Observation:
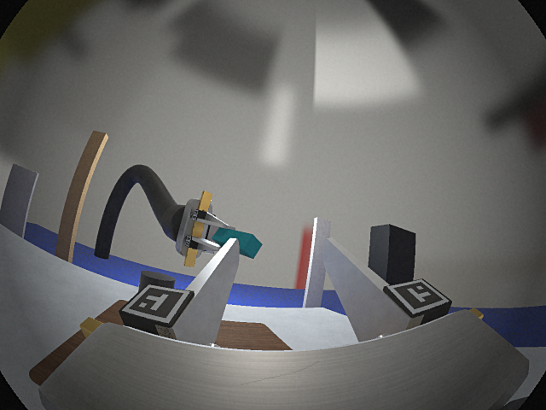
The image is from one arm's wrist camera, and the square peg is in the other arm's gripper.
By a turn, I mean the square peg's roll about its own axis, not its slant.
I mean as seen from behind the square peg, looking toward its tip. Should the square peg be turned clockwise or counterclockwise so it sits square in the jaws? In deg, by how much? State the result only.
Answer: 25° clockwise
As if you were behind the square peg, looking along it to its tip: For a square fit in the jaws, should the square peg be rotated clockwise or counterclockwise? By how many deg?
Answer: 25° clockwise
